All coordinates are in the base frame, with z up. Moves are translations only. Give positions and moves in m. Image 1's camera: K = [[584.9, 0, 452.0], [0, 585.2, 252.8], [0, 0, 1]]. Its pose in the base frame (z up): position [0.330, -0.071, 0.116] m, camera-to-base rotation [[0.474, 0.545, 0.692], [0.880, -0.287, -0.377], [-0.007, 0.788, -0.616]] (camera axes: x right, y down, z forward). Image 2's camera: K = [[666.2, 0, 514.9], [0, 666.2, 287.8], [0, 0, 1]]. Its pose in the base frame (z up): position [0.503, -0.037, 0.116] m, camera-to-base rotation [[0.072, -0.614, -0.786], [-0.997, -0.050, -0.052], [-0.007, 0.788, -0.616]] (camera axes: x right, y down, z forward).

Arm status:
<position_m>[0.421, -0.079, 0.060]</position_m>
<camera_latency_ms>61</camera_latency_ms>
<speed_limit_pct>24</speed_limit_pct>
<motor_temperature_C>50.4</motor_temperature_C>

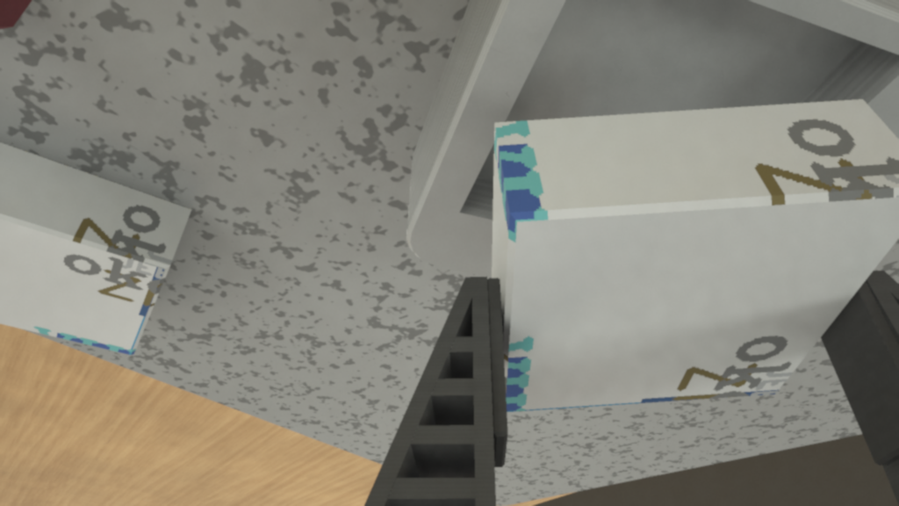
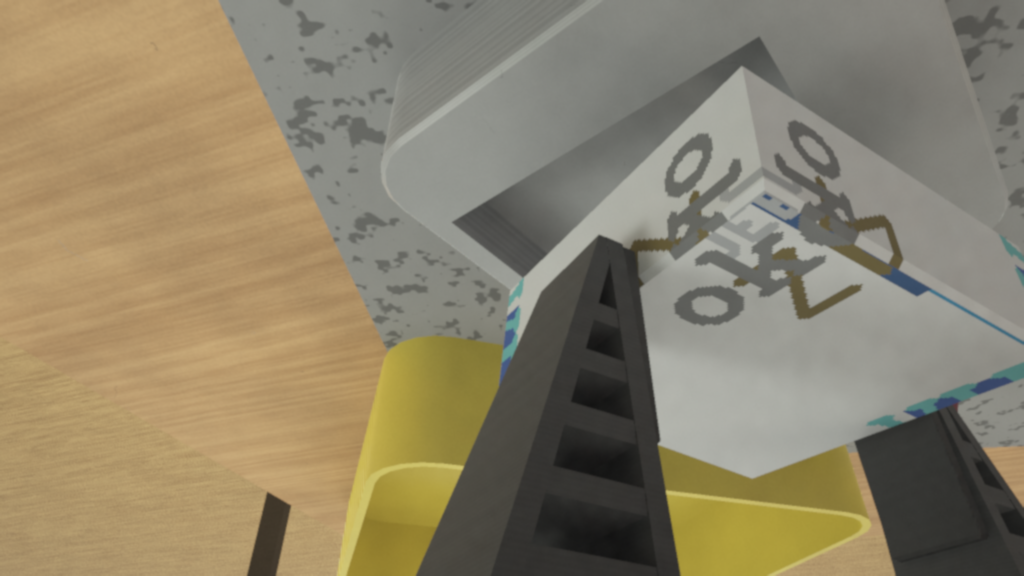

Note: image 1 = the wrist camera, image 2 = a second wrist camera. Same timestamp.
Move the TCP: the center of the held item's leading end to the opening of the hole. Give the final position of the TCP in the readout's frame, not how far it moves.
[0.413, -0.072, 0.047]
